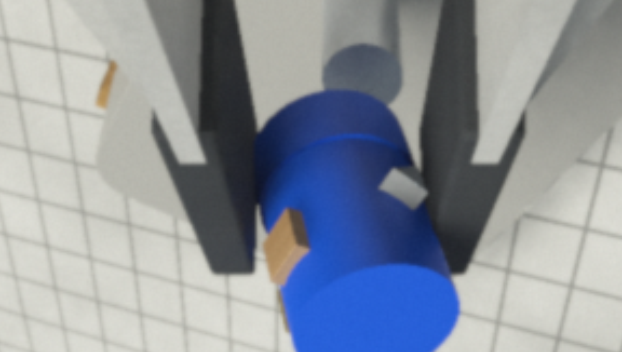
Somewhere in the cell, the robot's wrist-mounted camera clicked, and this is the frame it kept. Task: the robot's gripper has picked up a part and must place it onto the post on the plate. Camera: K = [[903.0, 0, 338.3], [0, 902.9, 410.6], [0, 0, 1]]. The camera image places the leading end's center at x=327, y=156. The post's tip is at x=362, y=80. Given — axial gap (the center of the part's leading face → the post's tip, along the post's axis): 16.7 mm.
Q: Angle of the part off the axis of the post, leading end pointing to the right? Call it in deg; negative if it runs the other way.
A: -11
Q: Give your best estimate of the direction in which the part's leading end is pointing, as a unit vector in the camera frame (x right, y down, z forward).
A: [-0.19, -0.81, 0.56]
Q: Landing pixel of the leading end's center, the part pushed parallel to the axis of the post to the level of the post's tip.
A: x=328, y=76
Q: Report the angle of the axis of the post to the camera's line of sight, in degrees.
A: 35
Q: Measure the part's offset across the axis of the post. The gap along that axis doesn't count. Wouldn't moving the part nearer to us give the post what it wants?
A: No
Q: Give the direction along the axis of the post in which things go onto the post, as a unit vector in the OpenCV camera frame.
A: [0.00, -0.82, 0.57]
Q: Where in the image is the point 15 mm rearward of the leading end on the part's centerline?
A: x=351, y=237
